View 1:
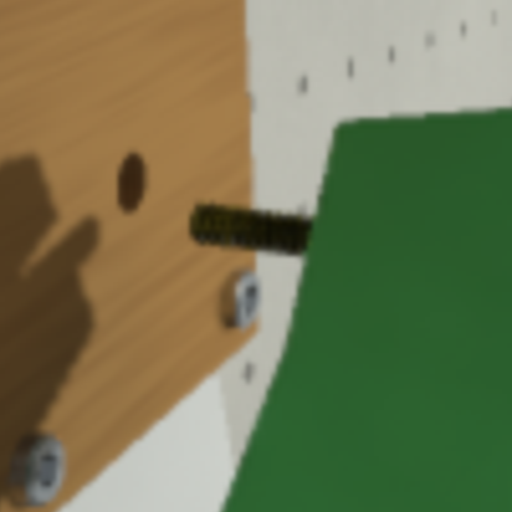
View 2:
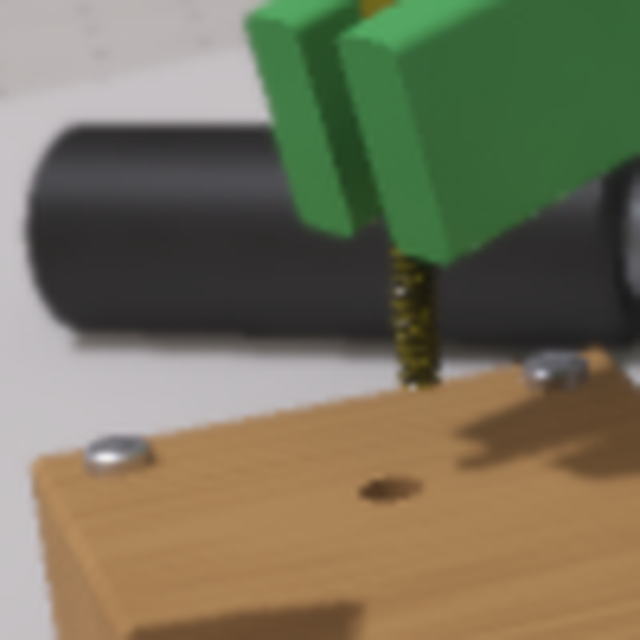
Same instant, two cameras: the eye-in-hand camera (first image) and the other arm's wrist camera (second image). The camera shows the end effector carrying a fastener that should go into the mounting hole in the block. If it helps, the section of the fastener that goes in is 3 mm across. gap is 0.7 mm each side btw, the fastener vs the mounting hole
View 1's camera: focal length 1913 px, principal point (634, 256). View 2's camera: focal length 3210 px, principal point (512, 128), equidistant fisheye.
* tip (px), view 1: (198, 222)
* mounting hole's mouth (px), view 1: (131, 183)
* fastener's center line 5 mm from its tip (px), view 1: (266, 231)
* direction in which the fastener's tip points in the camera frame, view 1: [-0.96, -0.12, 0.26]
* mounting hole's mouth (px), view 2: (391, 489)
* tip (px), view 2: (419, 384)
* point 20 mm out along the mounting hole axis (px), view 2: (358, 194)
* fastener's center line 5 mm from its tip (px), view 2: (416, 310)
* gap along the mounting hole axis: 6.3 mm
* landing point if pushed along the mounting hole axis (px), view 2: (429, 474)
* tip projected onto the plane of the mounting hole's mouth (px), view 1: (112, 213)

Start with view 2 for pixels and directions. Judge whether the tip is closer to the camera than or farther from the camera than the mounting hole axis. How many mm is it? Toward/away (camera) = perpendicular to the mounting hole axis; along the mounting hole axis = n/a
2.0 mm farther

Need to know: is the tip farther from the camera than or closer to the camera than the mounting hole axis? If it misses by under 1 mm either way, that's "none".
farther

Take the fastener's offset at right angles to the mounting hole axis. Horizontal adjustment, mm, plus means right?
-2.6 mm

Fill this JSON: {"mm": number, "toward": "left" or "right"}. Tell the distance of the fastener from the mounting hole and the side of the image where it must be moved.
{"mm": 2.6, "toward": "left"}

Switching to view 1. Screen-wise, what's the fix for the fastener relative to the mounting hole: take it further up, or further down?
Take it further up on the screen.
